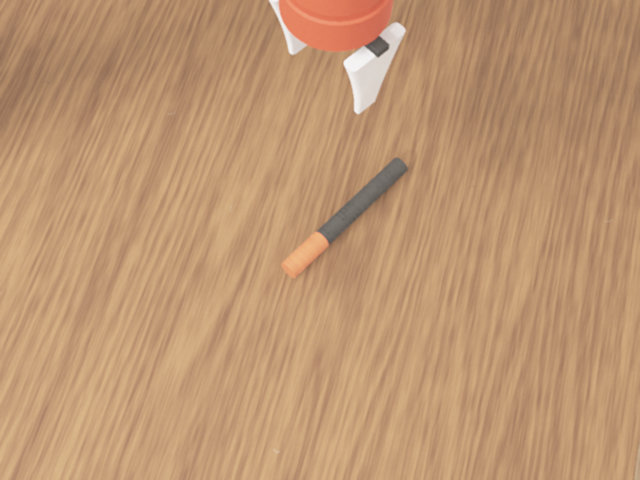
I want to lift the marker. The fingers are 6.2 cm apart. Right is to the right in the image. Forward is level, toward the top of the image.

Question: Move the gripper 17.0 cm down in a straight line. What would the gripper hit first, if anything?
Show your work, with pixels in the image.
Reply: Path of the gripper's tip: (331, 76) to (325, 188)
Height above the table: 17.5 cm to 0.4 cm
After 16.0 cm, a finger hits the marker at (357, 202).
Answer: The marker
